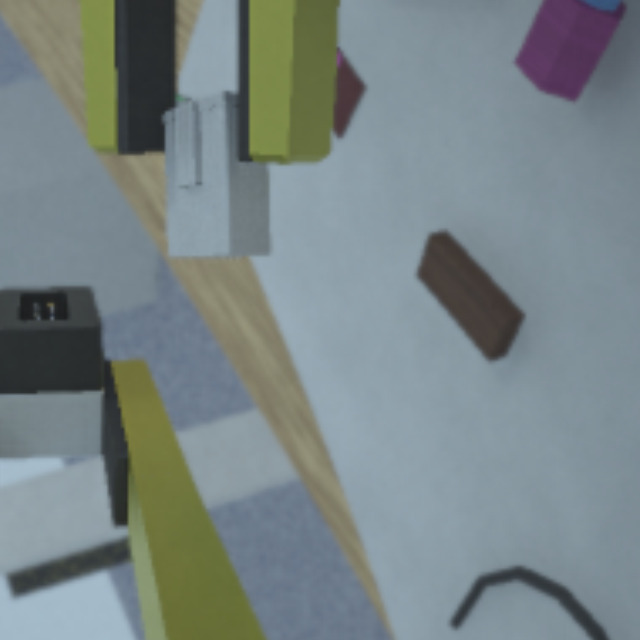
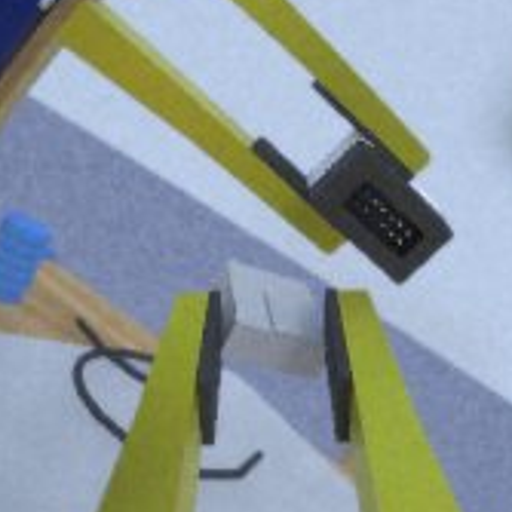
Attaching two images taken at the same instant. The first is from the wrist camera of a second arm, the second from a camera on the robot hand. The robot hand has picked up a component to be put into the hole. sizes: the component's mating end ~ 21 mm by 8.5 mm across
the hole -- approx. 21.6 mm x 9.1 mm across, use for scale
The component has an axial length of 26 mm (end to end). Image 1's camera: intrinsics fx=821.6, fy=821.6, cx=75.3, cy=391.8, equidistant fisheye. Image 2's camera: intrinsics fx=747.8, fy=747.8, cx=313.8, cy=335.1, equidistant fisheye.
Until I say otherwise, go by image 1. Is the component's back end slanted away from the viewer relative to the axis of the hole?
yes
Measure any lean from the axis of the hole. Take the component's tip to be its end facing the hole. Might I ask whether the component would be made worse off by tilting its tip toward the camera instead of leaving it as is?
Yes
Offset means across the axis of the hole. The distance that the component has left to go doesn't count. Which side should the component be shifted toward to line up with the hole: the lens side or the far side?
the far side
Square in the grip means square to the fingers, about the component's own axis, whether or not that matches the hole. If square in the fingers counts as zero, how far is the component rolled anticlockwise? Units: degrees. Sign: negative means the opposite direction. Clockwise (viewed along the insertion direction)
-25
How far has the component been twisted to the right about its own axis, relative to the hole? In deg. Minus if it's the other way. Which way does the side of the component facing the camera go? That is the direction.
19
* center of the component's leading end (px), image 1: (217, 257)
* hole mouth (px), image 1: (43, 305)
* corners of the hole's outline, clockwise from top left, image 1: (20, 293), (66, 291), (70, 319), (18, 321)
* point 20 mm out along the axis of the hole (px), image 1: (40, 198)
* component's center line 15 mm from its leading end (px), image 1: (214, 169)
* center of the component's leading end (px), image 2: (260, 285)
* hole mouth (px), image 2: (384, 220)
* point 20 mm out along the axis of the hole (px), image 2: (397, 251)
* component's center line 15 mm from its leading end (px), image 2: (269, 321)
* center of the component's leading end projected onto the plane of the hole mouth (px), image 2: (261, 267)
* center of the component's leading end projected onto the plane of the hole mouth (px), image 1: (215, 319)
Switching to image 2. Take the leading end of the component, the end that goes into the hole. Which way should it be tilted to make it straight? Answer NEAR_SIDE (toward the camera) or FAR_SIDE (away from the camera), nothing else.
FAR_SIDE
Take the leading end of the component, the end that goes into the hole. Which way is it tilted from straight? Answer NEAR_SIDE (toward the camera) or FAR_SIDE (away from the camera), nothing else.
NEAR_SIDE
